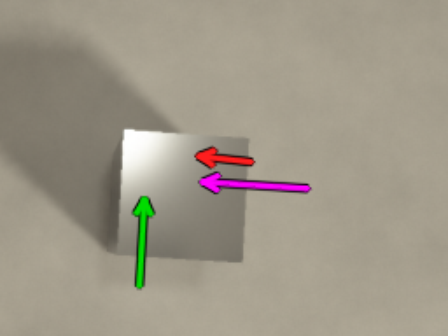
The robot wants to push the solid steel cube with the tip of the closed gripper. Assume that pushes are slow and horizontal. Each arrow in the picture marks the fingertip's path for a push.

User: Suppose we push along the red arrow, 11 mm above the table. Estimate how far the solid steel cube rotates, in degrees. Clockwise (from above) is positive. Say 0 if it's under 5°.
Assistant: -13

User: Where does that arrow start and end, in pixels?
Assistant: From (251, 161) to (199, 156)
